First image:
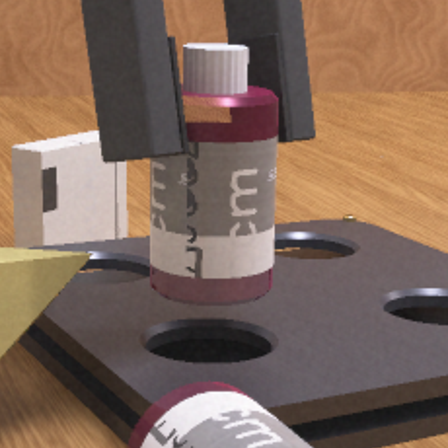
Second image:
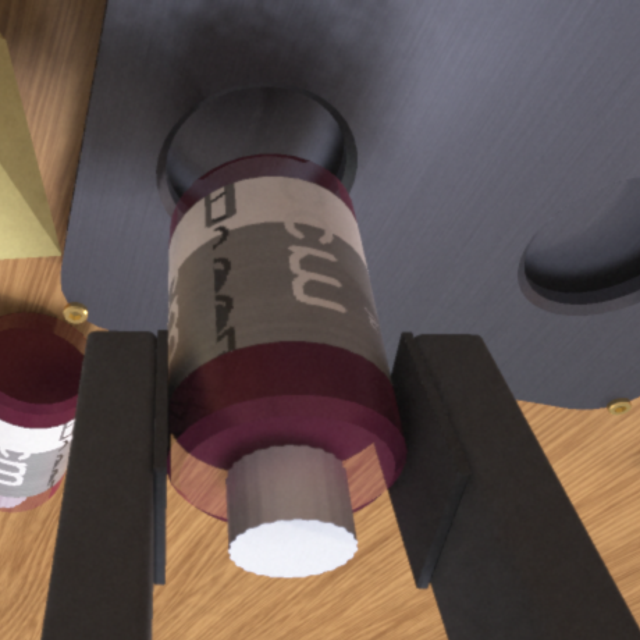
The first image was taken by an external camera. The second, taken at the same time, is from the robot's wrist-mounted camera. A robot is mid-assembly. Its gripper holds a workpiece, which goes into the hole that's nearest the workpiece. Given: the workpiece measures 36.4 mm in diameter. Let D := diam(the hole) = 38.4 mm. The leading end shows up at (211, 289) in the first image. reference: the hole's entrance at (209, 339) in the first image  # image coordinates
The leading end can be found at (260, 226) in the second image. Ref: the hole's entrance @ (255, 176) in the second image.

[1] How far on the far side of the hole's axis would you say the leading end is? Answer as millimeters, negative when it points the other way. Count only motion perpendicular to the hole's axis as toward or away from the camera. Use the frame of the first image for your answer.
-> -0.3
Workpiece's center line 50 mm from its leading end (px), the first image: (214, 121)
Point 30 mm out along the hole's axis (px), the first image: (211, 243)
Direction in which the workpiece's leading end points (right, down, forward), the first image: [-0.04, 0.94, 0.33]
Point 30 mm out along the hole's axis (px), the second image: (265, 273)
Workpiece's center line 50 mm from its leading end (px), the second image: (280, 430)
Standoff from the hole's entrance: 15.8 mm
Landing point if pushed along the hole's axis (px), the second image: (255, 178)
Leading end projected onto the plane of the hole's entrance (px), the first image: (210, 339)
